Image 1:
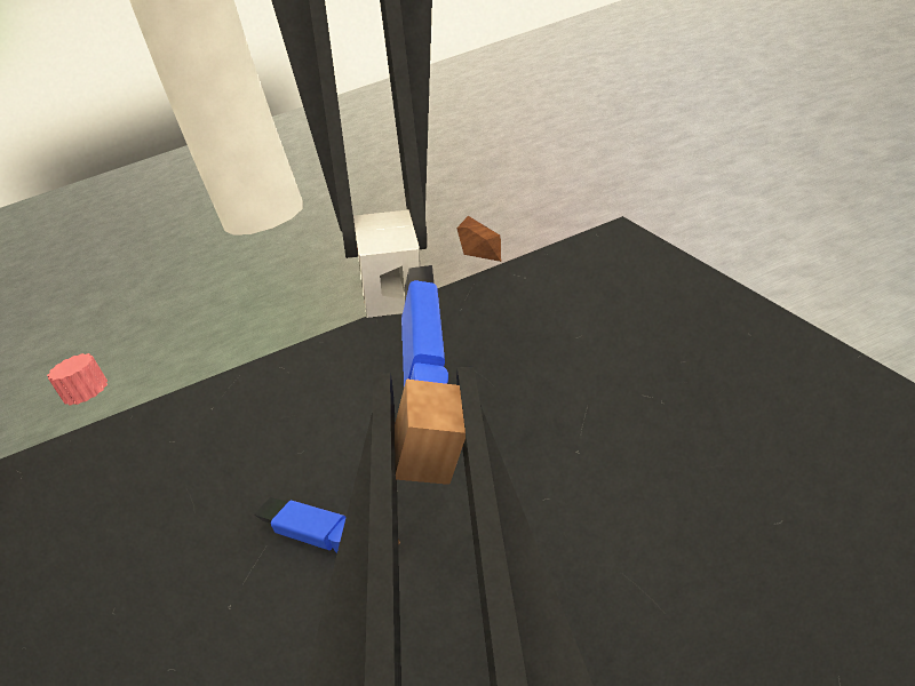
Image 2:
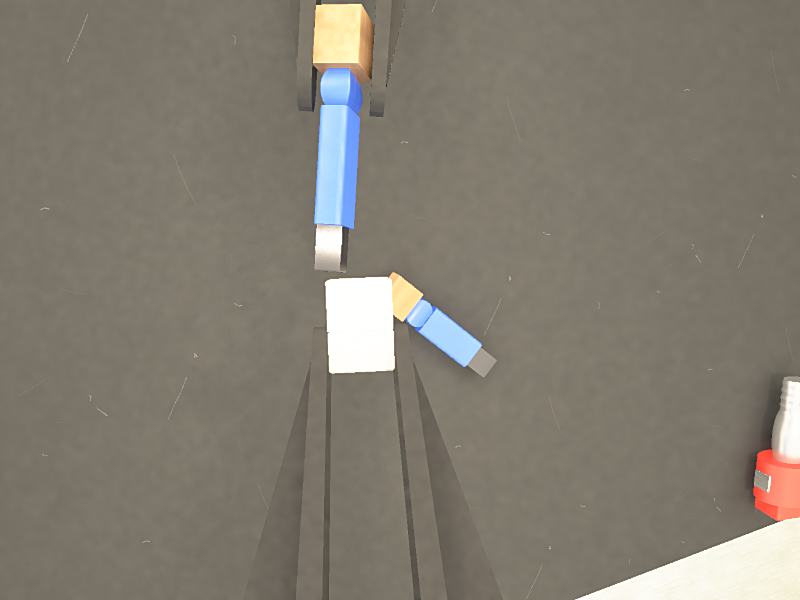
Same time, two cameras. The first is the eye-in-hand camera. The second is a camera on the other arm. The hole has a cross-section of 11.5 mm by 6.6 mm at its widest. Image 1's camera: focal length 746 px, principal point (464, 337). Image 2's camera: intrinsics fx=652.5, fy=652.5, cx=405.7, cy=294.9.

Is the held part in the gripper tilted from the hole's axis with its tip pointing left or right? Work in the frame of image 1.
Right

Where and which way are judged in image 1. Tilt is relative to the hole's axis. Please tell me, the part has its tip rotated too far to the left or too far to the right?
Too far to the right.

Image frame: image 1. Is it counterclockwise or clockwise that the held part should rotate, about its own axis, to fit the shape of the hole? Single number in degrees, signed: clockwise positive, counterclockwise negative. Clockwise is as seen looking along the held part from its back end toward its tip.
-14.7

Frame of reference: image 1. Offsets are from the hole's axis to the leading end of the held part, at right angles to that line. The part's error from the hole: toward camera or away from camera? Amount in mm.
Toward camera, 1.4 mm.

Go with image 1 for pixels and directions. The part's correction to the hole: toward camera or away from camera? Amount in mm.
Away from camera, 1.4 mm.

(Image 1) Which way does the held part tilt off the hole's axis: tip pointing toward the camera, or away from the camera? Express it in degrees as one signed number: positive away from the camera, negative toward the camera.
-0.6
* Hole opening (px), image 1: (392, 284)
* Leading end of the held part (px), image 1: (417, 278)
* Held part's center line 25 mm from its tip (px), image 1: (421, 332)
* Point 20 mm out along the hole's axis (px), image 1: (400, 324)
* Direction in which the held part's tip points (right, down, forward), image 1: [-0.09, -0.62, 0.78]
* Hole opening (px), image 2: (358, 278)
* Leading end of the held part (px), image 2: (331, 271)
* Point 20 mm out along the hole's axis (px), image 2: (355, 205)
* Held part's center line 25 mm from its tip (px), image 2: (337, 178)
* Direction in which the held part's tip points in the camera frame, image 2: [-0.06, 1.00, 0.02]
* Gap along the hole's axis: 2.3 mm
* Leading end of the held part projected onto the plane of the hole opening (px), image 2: (332, 280)
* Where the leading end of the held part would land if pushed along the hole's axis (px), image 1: (416, 274)
